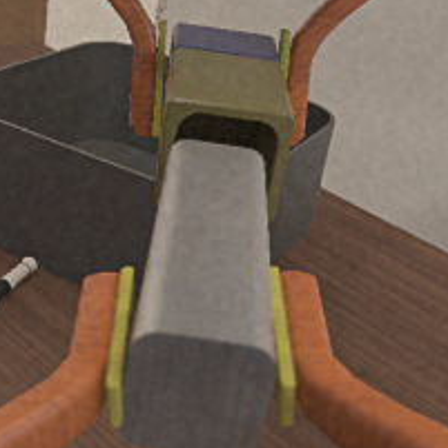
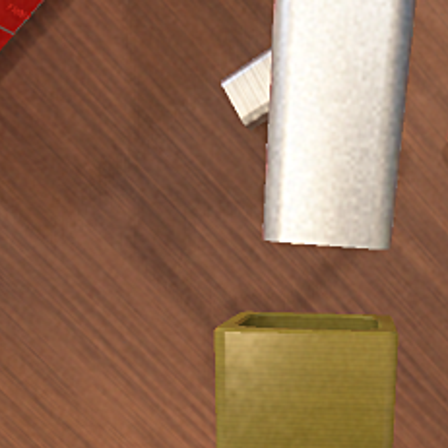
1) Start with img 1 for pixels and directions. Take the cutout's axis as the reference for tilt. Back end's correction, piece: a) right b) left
a

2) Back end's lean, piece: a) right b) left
b

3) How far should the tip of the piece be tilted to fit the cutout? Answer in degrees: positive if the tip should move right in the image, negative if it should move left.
-3°

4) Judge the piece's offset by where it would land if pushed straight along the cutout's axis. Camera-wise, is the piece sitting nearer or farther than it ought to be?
nearer

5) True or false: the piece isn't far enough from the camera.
True

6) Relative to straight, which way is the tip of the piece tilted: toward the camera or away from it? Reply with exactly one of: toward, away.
away

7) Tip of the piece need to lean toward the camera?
Yes

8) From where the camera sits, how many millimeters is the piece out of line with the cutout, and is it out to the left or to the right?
2 mm, to the left

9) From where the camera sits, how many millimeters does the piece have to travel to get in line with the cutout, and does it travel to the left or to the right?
2 mm, to the right

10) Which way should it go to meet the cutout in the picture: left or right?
Right

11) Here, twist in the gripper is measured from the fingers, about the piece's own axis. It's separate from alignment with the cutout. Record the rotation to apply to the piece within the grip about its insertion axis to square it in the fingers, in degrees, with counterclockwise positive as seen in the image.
+9°
